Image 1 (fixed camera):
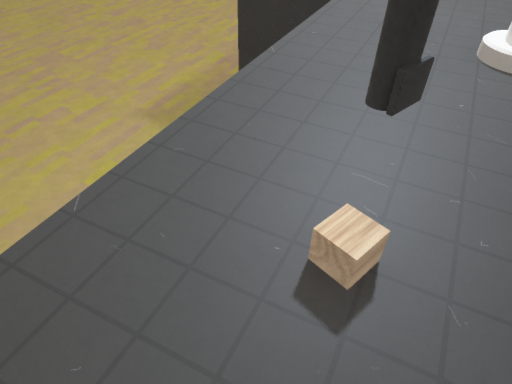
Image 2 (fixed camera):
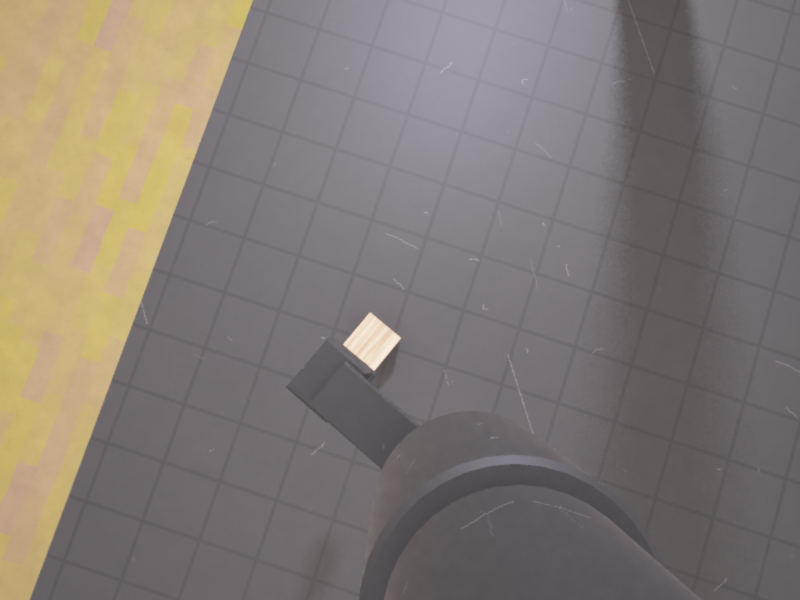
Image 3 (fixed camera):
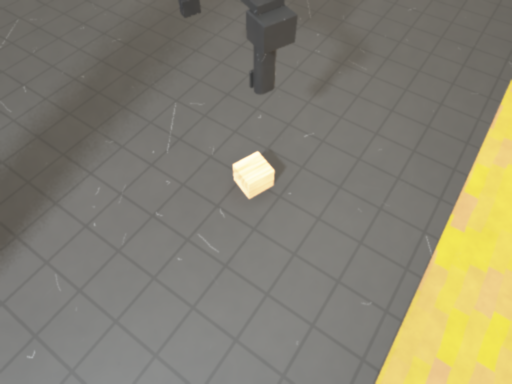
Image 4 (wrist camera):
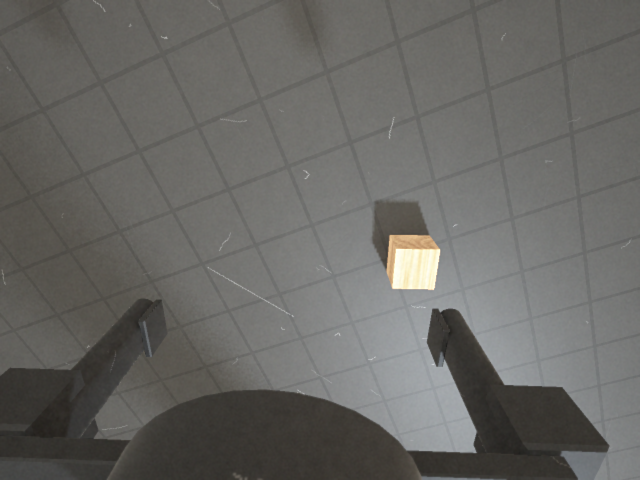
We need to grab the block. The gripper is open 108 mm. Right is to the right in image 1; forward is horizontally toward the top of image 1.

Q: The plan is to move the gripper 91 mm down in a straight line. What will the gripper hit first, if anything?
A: The block
